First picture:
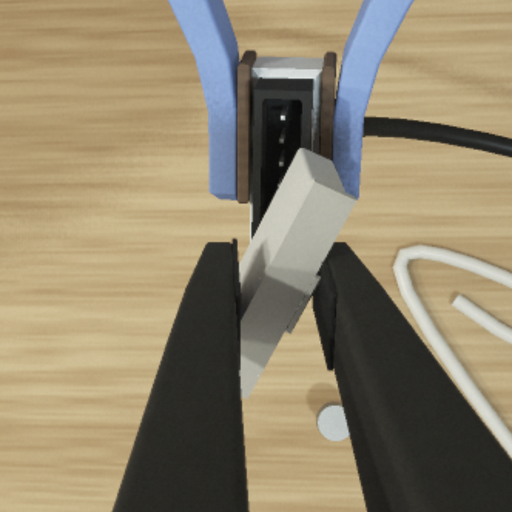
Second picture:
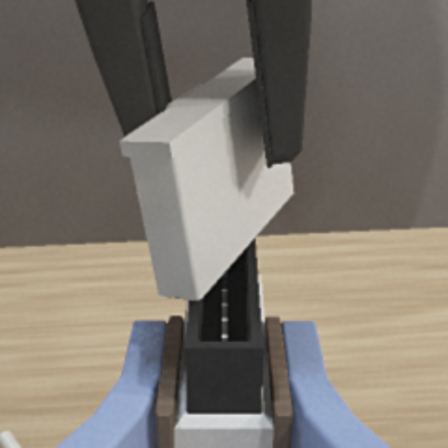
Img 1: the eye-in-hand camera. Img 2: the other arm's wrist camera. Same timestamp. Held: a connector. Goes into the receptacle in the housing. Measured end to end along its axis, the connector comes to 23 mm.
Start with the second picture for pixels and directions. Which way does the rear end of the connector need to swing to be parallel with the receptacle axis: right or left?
Right
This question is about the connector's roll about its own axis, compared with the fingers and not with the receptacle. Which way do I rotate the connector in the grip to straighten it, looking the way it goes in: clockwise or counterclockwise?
counterclockwise
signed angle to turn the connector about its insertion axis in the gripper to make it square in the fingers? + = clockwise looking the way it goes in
-25°
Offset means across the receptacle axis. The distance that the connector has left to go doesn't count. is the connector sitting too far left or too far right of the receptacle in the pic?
too far right
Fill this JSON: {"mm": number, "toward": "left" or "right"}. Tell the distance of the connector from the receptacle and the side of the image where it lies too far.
{"mm": 1, "toward": "right"}
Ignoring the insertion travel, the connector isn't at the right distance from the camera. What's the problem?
It's too far from the camera.
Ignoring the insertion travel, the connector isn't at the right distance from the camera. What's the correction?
Bring it closer to the camera.
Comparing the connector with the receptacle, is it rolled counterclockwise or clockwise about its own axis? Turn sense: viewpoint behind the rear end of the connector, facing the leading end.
Clockwise
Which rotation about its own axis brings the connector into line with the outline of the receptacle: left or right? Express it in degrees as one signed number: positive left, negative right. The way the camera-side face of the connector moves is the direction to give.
-25
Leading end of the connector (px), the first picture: [270, 242]
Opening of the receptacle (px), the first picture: [279, 199]
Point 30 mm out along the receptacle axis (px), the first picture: [264, 265]
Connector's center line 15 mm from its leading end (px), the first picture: [276, 275]
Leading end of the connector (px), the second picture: [233, 239]
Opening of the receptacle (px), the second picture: [224, 274]
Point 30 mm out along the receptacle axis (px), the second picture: [226, 71]
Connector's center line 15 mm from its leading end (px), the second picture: [219, 148]
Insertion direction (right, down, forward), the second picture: [-0.02, 0.89, 0.45]
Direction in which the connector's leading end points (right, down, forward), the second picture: [0.13, 0.88, 0.46]
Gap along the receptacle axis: 2 mm
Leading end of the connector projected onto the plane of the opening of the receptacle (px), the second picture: [233, 252]
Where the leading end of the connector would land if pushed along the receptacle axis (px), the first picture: [271, 237]
